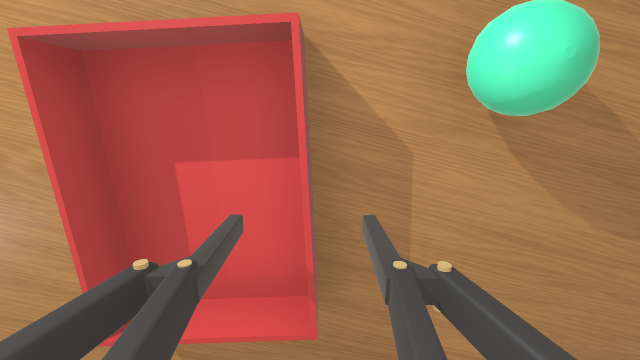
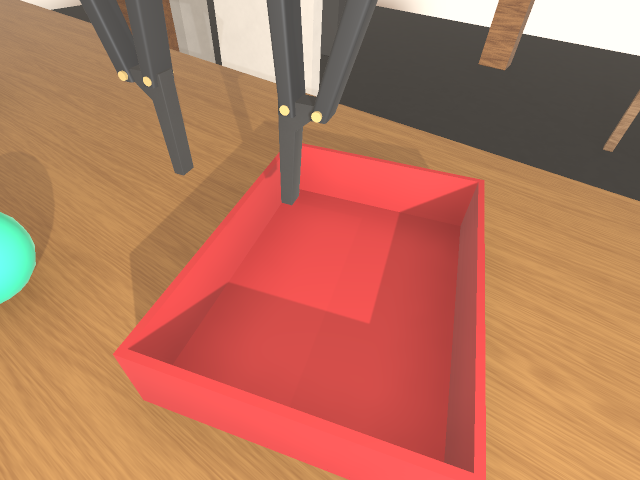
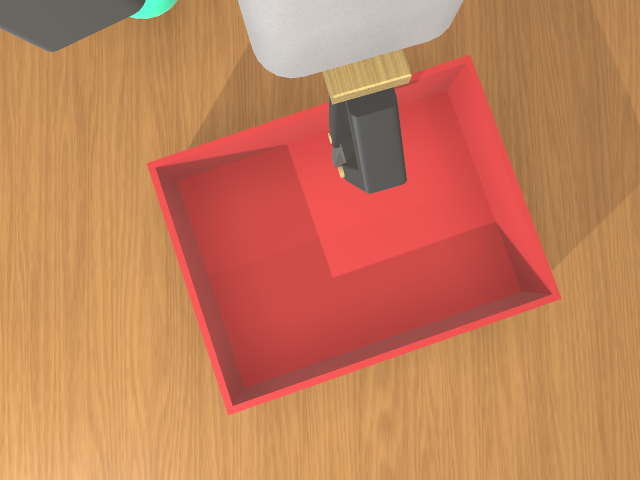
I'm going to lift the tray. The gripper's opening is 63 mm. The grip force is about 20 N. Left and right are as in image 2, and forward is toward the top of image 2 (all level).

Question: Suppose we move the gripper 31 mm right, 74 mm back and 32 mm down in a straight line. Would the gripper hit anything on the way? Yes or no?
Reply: Yes
